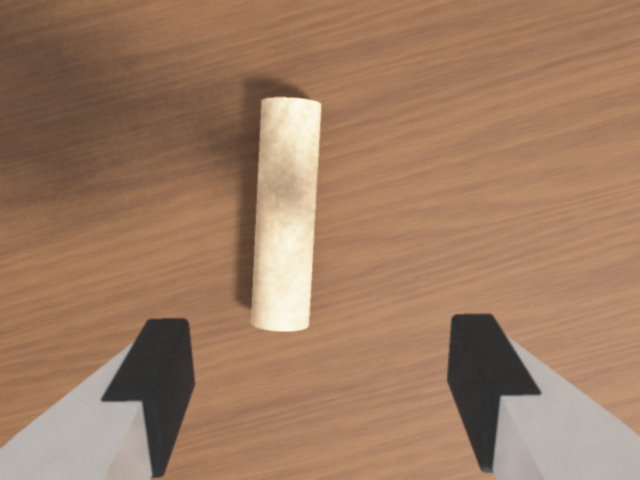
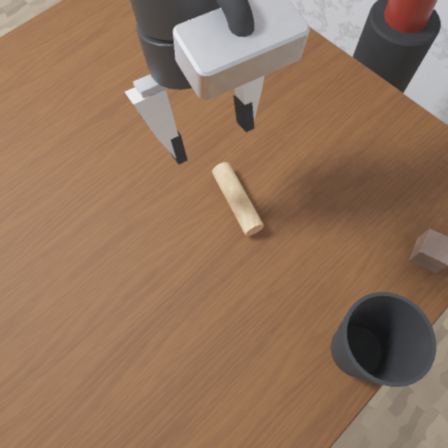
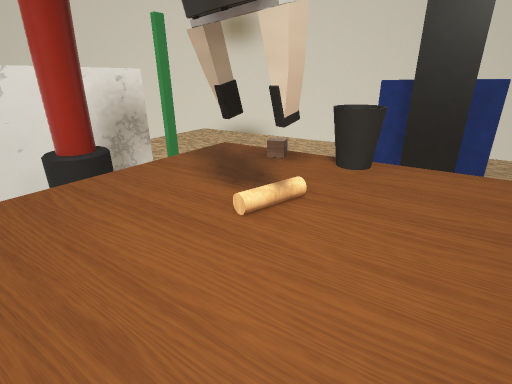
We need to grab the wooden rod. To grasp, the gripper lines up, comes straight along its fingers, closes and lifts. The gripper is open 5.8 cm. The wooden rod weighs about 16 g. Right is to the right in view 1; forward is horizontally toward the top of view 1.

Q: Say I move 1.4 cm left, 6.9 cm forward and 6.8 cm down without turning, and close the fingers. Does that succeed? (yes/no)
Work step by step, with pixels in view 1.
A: Open fingertips: (192, 92) and (366, 90)
Their height above the table: 2.1 cm
Way in: clear.
The fingers overlap it by 0.2 cm from their tips.
They meet a corner or a slope.
That's too steep for friction to hold.
Answer: no

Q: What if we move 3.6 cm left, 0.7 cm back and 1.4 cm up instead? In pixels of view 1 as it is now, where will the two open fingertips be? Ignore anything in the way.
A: (0, 408) and (285, 404)

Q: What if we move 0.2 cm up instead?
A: (192, 355) and (452, 352)

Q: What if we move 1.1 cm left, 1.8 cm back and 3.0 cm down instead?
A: (178, 385) and (385, 382)

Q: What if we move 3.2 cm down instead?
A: (217, 320) and (422, 317)

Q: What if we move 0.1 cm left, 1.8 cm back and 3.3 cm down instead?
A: (214, 381) and (417, 378)

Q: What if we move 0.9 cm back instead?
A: (193, 389) and (447, 385)

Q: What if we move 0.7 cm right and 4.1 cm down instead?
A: (247, 312) and (442, 309)

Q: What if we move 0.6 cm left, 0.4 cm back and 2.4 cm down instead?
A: (189, 341) and (405, 338)
